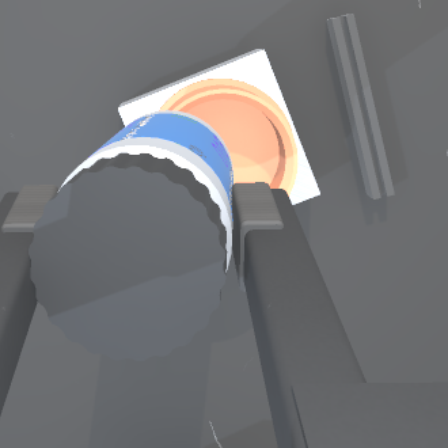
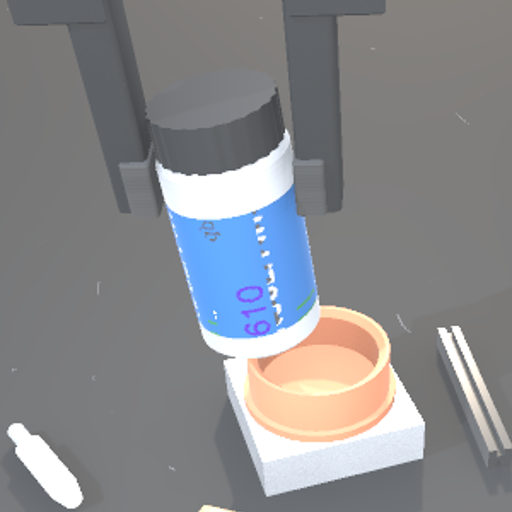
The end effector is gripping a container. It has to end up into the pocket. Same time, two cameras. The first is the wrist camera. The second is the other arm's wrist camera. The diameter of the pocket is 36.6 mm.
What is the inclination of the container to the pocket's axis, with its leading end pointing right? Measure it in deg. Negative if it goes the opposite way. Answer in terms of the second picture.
6
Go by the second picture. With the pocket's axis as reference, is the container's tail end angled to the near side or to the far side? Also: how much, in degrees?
1 deg to the far side
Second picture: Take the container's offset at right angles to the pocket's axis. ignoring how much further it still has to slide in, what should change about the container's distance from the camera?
make it closer
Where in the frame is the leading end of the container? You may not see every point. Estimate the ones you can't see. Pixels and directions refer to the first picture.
(169, 172)
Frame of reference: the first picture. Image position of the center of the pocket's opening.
(224, 162)
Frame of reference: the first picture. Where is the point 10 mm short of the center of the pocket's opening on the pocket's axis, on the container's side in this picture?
(227, 169)
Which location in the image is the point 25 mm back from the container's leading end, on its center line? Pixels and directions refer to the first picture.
(158, 195)
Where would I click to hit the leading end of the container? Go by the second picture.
(262, 325)
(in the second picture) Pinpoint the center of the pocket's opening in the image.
(317, 348)
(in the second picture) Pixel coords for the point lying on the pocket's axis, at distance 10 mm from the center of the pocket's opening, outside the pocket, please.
(316, 321)
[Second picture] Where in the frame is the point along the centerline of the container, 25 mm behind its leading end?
(245, 252)
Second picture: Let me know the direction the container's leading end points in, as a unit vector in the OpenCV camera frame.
[0.17, 0.72, 0.67]
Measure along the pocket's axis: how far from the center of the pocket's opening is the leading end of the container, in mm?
9.1 mm
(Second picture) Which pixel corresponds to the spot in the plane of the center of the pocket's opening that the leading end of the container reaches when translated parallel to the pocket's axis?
(264, 349)
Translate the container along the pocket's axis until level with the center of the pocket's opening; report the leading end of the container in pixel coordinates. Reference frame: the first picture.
(169, 165)
